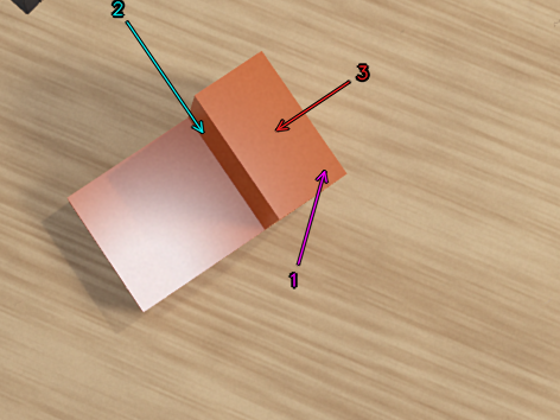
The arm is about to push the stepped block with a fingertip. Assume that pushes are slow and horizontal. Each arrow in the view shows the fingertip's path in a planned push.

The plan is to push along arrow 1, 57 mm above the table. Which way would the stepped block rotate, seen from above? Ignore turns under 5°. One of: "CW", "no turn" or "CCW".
CCW
